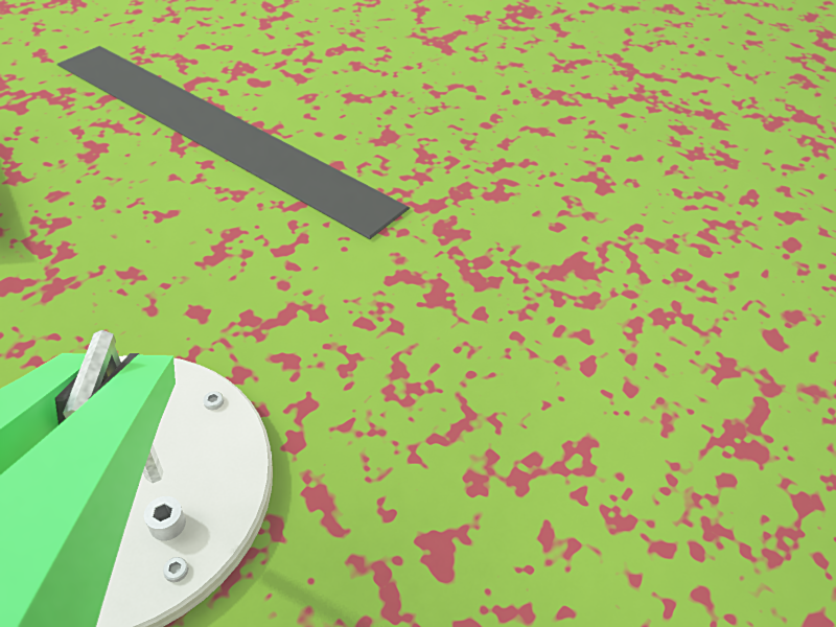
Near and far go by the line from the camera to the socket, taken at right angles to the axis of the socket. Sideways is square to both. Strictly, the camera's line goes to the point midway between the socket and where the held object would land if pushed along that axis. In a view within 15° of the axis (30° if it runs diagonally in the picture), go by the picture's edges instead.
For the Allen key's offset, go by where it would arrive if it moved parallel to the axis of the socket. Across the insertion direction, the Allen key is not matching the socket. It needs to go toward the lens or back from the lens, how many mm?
Toward the lens, 2.6 mm.
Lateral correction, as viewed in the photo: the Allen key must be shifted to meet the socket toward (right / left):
Left
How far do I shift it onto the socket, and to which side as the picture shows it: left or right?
1.4 mm to the left
